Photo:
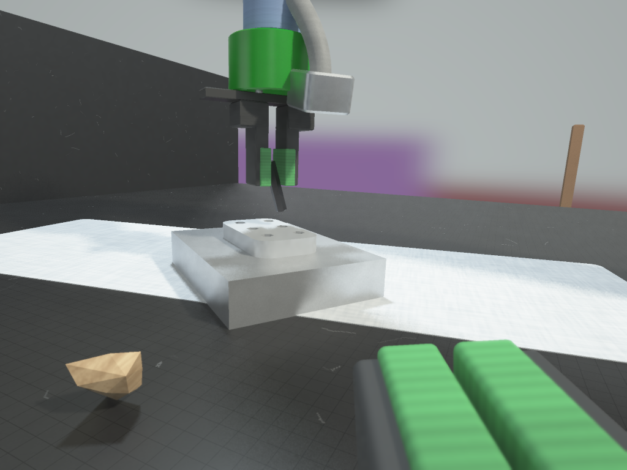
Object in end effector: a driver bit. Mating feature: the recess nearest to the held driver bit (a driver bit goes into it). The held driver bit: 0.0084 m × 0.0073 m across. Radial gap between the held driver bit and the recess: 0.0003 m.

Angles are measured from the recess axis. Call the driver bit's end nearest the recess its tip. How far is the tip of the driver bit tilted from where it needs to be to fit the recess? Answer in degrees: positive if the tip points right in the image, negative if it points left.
+14°
